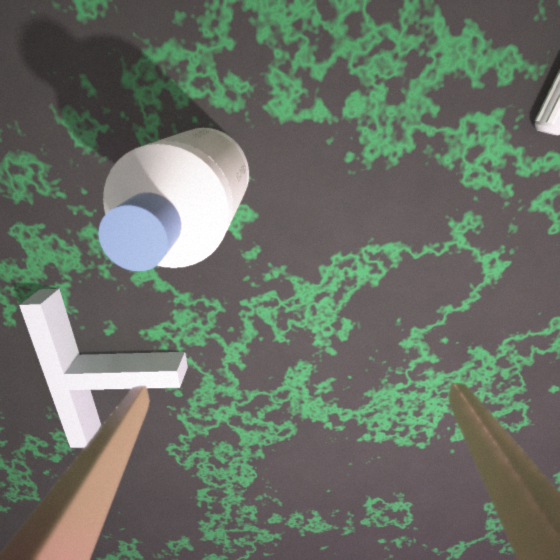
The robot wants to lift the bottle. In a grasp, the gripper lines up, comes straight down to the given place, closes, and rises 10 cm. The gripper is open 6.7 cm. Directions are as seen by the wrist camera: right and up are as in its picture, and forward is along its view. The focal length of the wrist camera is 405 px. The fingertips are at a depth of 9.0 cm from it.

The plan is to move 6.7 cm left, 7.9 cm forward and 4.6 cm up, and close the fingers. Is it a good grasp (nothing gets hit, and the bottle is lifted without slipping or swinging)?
Yes

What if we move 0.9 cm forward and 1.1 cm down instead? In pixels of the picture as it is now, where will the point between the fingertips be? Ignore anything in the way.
(294, 428)

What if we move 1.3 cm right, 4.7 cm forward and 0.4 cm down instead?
(328, 365)
